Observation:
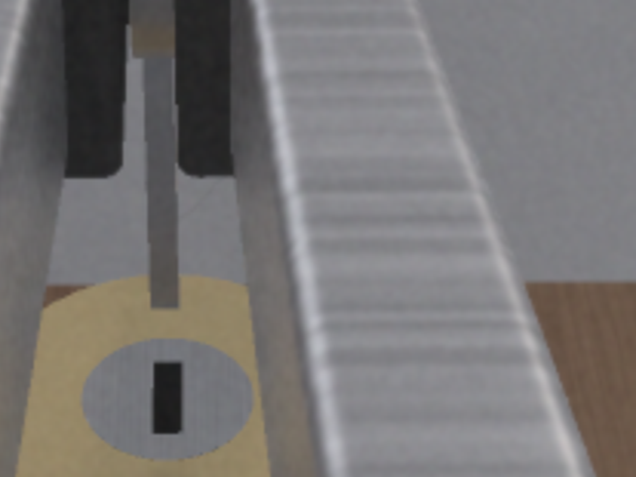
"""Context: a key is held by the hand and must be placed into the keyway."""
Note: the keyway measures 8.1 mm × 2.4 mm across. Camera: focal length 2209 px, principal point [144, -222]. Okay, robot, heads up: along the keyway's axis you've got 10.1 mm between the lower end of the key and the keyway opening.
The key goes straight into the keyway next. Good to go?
Yes. It's lined up and straight, so push it straight in.
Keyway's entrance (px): [167, 397]
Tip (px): [165, 299]
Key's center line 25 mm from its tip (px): [158, 32]
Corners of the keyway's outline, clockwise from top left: [153, 362], [182, 362], [182, 433], [152, 433]
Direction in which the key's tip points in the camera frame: [0.03, 0.89, 0.46]
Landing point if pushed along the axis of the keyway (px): [167, 397]
